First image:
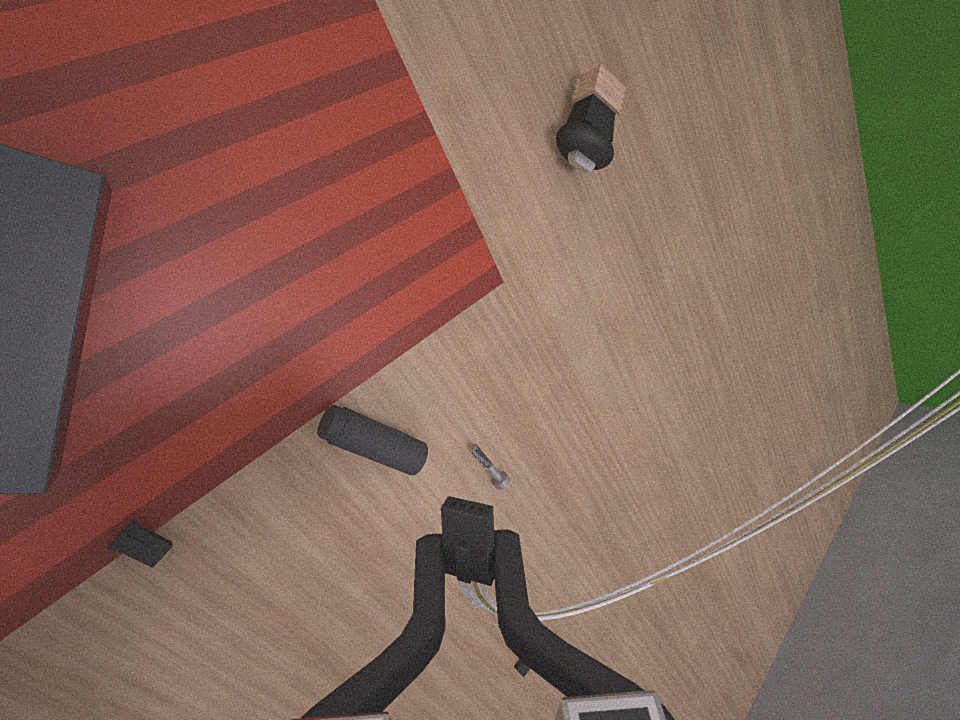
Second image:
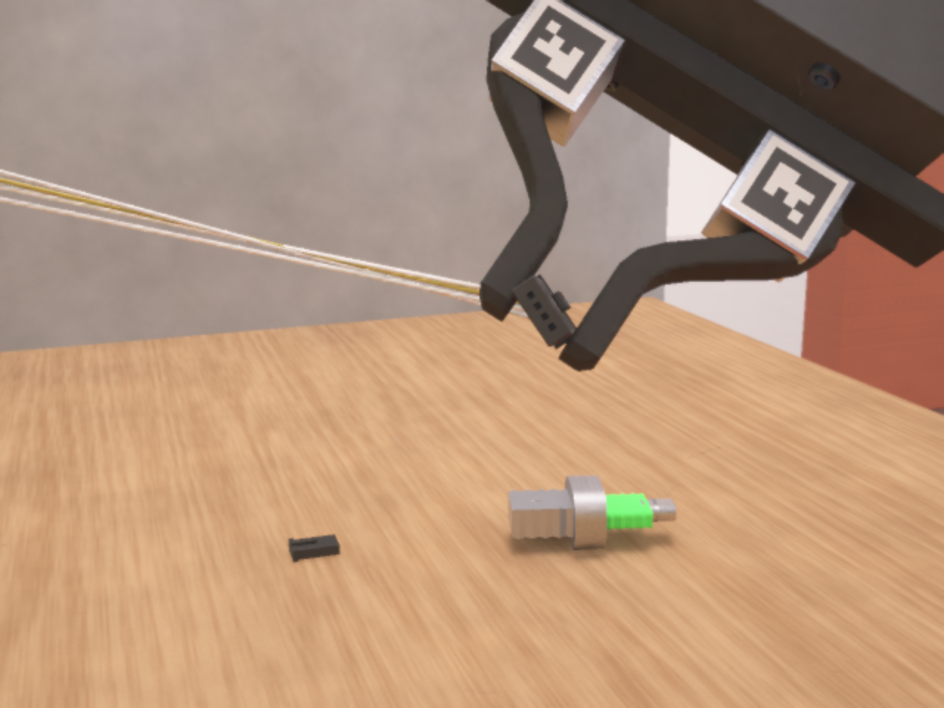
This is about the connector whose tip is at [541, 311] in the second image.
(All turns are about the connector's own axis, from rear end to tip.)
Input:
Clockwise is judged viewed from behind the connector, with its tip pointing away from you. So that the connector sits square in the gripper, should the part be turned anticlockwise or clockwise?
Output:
Clockwise
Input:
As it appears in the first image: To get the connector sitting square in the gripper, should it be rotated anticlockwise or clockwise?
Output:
Anticlockwise
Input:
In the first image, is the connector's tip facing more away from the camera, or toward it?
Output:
Toward
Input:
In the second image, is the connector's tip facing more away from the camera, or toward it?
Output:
Toward
